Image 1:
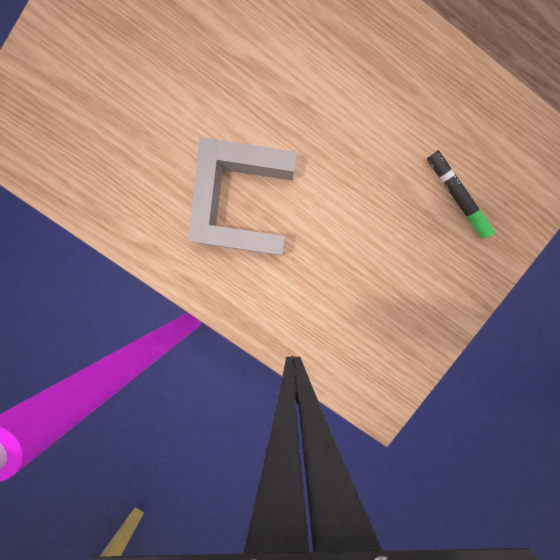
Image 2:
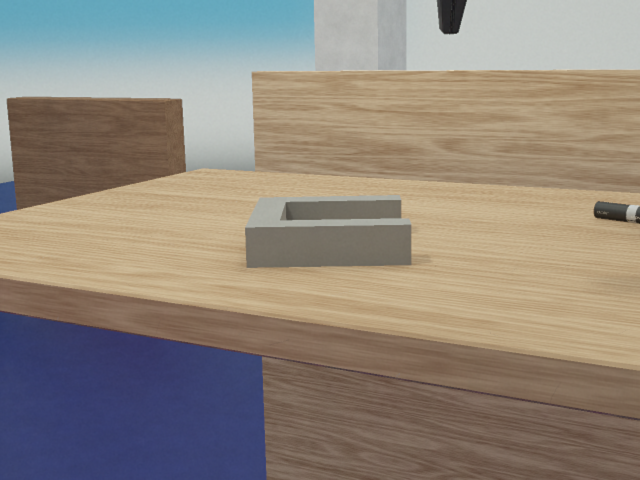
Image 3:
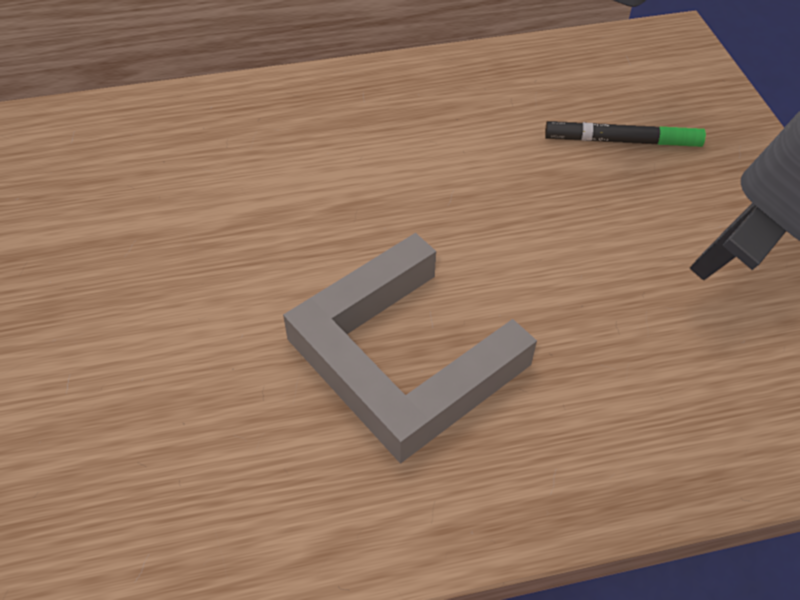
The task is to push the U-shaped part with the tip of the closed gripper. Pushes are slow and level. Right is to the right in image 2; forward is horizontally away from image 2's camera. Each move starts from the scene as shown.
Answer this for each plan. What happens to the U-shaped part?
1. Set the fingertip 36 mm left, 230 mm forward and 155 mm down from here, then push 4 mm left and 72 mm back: It slides, and turns clockwise by about 25° (seen from above).
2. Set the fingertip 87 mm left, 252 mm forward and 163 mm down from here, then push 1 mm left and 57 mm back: It slides along with almost no turn.
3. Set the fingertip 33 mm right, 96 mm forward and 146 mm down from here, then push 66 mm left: It slides, and turns clockwise by about 10° (seen from above).
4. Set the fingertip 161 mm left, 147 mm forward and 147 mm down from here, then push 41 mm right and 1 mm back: It slides along with almost no turn.
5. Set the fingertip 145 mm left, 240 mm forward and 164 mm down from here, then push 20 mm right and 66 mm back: It slides, and turns counterclockwise by about 10° (seen from above).
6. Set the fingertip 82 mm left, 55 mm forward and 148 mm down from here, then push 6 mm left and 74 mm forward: It slides along with almost no turn.
